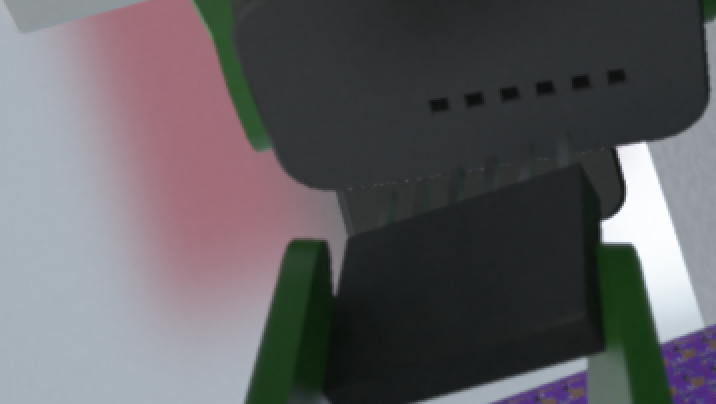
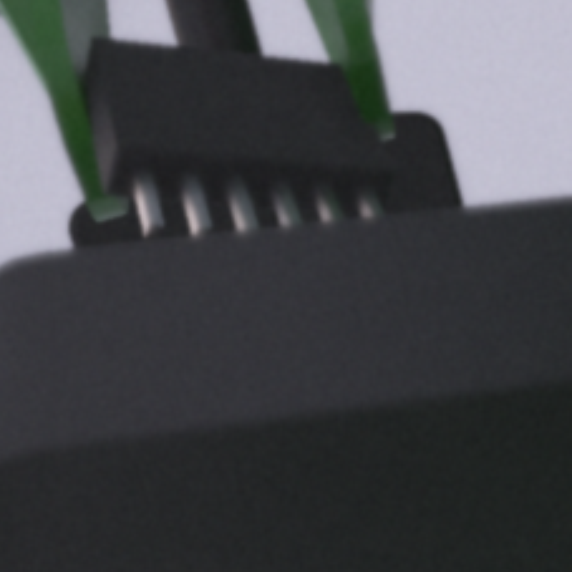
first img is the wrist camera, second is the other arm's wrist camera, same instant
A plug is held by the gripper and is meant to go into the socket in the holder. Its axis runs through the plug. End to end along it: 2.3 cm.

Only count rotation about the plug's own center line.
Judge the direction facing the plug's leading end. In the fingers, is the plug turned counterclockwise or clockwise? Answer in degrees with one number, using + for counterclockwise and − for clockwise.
-27
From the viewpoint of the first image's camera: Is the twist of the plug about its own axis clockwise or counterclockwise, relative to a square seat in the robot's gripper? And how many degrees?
27 deg counterclockwise
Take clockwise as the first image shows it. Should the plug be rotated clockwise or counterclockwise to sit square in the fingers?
clockwise
